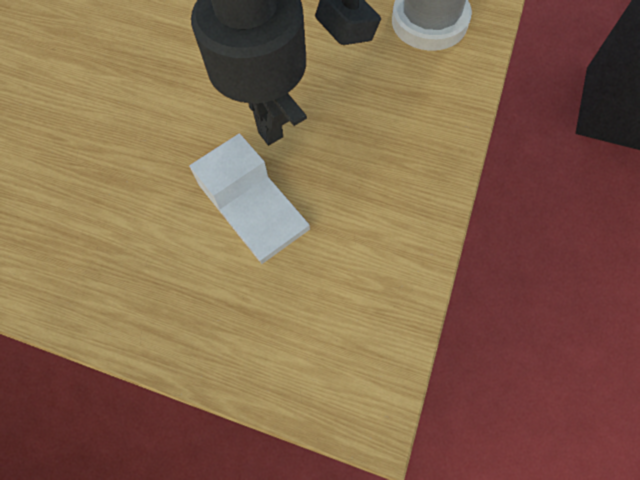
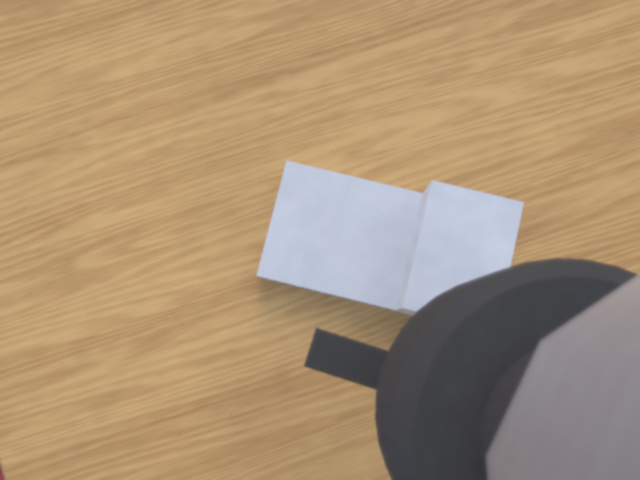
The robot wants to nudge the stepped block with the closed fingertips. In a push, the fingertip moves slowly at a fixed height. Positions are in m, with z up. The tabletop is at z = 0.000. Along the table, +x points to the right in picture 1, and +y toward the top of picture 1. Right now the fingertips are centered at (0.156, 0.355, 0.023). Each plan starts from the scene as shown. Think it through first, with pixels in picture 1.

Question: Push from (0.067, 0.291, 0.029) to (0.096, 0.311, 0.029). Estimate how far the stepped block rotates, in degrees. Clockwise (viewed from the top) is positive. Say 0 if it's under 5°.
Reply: Center of mass: (240, 187)
Path: (176, 189) to (207, 170)
Looking along the push, its line passes 0.027 m left of the center of mass.
Pushing on the left turns it clockwise.
Answer: 15

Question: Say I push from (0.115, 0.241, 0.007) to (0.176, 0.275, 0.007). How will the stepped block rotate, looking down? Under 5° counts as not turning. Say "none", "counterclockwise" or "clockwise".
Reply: Center of mass: (240, 187)
Path: (226, 245) to (290, 212)
Looking along the push, its line passes 0.045 m right of the center of mass.
Pushing on the right turns it counterclockwise.
Answer: counterclockwise

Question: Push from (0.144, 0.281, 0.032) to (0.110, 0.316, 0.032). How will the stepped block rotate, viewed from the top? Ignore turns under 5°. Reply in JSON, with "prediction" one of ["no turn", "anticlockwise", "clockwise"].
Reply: Center of mass: (240, 187)
Path: (254, 195) to (222, 164)
The line of the push goes through the center of mass.
That leaves almost no lever to turn it.
Answer: {"prediction": "no turn"}

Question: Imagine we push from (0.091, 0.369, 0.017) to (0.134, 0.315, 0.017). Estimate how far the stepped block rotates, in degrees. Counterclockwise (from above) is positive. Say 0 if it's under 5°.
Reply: Center of mass: (240, 187)
Path: (210, 128) to (248, 173)
Looking along the push, its line passes 0.015 m left of the center of mass.
Pushing on the left turns it clockwise.
Answer: -14

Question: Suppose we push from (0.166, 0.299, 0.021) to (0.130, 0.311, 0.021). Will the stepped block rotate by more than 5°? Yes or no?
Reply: Center of mass: (240, 187)
Path: (279, 184) to (243, 174)
Looking along the push, its line passes 0.012 m right of the center of mass.
Pushing on the right turns it counterclockwise.
Answer: Yes

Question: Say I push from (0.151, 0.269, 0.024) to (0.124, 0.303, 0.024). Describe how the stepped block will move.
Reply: Center of mass: (240, 187)
Path: (261, 210) to (236, 179)
The line of the push goes through the center of mass.
That leaves almost no lever to turn it.
Answer: It slides along with almost no turn.

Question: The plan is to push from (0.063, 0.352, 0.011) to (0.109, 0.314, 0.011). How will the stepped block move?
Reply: Center of mass: (240, 187)
Path: (184, 146) to (224, 177)
Looking along the push, its line passes 0.001 m right of the center of mass.
That leaves almost no lever to turn it.
Answer: It slides along with almost no turn.

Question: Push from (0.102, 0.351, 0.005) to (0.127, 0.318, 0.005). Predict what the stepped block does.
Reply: Center of mass: (240, 187)
Path: (221, 149) to (244, 176)
Looking along the push, its line passes 0.012 m left of the center of mass.
Pushing on the left turns it clockwise.
Answer: It slides, and turns clockwise by about 10° (seen from above).
